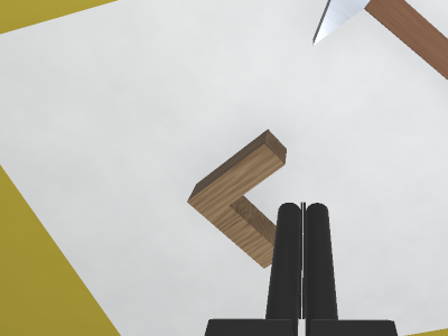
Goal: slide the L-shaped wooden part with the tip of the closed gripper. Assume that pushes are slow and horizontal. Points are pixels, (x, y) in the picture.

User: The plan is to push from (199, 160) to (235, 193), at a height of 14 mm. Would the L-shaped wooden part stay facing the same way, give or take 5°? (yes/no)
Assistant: yes
